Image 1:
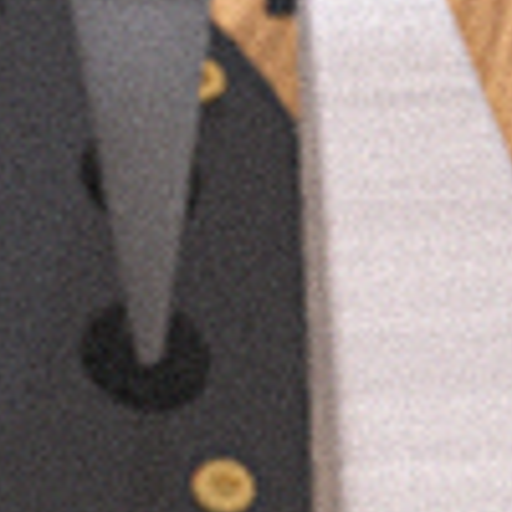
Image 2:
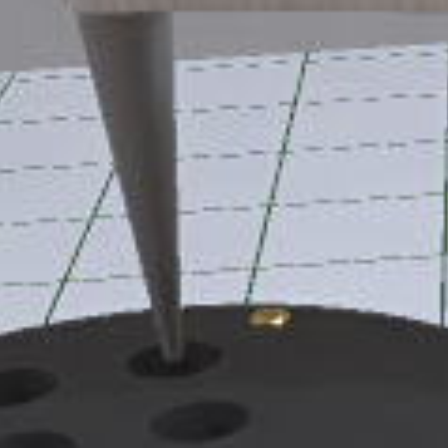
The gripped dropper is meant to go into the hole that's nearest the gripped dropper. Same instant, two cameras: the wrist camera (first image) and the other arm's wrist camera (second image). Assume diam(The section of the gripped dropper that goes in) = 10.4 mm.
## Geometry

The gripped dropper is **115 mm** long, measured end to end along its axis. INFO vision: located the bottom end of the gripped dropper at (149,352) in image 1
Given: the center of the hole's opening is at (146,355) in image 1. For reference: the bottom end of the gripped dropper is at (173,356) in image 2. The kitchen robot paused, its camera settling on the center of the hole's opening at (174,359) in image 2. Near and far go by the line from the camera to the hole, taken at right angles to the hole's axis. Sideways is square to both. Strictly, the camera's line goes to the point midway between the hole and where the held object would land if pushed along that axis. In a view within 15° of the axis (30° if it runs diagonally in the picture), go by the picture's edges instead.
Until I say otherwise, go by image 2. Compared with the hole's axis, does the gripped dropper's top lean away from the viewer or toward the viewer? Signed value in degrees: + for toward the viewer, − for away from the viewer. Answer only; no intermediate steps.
15

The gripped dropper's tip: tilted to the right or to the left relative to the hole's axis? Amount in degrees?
0 deg
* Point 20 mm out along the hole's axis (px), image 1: (214,210)
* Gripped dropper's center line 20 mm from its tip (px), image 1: (146,199)
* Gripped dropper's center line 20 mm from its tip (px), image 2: (152,211)
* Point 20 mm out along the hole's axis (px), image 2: (150,195)
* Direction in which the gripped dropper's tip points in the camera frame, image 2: [-0.02, 0.77, 0.63]
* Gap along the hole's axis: 0.4 mm
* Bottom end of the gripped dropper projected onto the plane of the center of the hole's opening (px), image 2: (173,359)
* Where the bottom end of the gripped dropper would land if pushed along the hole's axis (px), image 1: (147,355)

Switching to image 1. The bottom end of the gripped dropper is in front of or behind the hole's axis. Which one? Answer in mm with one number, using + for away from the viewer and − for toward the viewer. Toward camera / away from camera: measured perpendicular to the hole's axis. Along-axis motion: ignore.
0.1
